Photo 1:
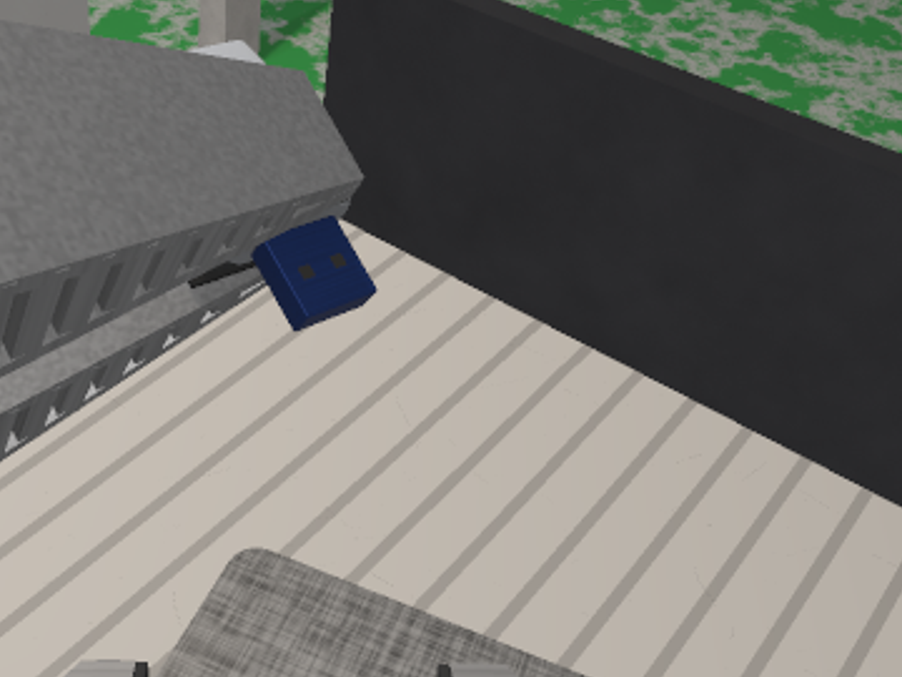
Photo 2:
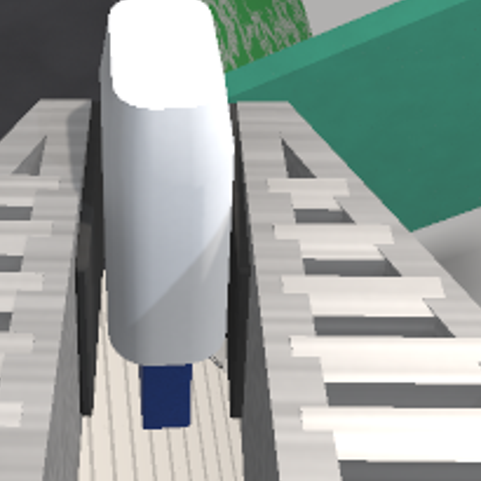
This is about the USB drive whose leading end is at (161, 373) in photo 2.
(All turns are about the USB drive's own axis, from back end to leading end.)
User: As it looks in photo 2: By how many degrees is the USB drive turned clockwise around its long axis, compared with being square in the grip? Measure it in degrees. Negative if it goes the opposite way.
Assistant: -5
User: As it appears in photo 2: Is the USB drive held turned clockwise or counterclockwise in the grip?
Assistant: Counterclockwise
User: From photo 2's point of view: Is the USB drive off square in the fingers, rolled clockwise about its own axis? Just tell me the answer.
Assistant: No
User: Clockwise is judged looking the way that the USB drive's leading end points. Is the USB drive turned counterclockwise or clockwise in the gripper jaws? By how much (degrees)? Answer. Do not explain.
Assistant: 5 degrees counterclockwise
